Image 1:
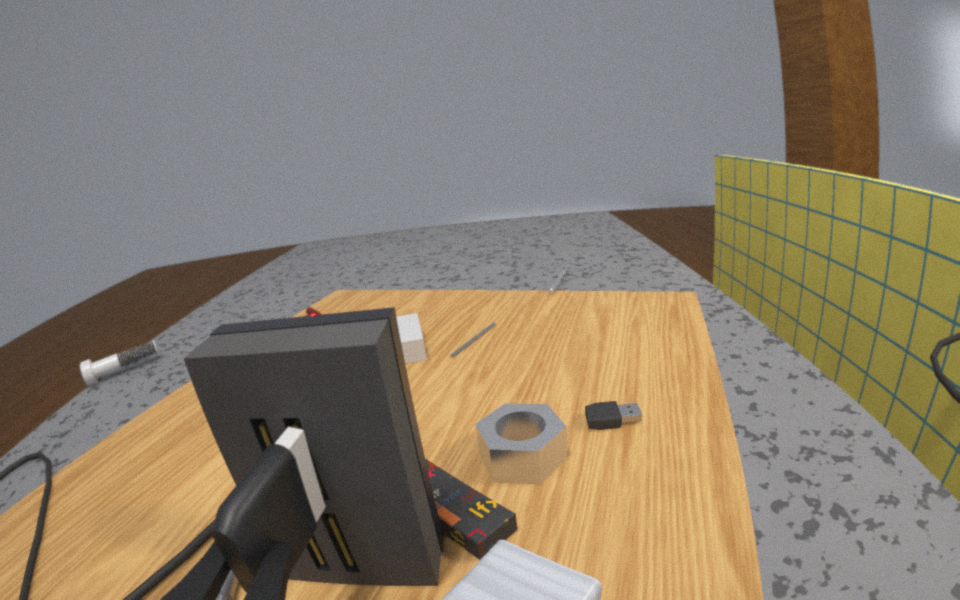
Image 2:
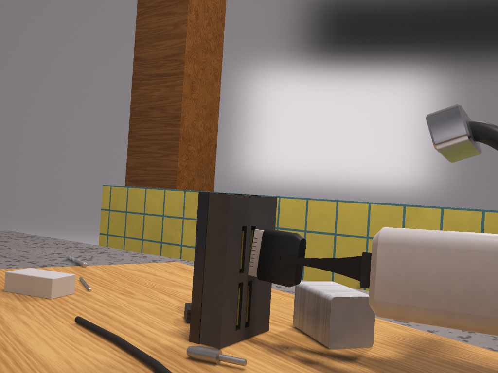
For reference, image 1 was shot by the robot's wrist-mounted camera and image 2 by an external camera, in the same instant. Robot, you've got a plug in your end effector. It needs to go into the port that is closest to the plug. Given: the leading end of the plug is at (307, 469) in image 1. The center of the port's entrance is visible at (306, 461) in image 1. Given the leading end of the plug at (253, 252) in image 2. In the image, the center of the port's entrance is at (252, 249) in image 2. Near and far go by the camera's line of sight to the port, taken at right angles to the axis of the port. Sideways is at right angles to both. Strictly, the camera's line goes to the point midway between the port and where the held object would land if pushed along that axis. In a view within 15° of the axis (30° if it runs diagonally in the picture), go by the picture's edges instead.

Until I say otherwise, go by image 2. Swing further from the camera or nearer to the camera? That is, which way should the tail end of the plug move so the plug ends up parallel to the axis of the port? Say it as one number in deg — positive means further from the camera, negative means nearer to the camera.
9

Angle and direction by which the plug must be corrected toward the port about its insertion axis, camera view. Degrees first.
6° counterclockwise

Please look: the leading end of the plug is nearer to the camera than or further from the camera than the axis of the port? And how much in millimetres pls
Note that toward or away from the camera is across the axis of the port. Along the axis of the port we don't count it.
0.4 mm further

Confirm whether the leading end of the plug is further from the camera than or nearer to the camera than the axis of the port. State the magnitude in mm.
0.4 mm further

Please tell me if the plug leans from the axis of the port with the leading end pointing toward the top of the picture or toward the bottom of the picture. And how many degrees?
3 deg up

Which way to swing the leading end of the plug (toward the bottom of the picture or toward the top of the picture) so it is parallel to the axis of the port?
down

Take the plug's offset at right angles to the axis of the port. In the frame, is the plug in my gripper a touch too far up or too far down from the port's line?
down

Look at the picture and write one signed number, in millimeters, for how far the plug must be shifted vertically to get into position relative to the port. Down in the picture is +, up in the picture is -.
-2.1 mm
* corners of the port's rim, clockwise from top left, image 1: (282, 418), (299, 417), (329, 500), (313, 500)
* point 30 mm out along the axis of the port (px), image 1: (273, 530)
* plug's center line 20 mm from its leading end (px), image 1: (277, 513)
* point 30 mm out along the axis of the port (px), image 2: (289, 253)
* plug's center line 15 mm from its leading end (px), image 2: (269, 255)
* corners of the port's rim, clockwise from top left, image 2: (251, 225), (255, 225), (252, 271), (248, 272)
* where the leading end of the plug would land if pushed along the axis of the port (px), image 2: (252, 251)
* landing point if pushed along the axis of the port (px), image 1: (308, 467)

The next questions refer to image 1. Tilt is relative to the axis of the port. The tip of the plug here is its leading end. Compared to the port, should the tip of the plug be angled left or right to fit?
Left.

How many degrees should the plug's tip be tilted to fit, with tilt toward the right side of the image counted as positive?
-7°
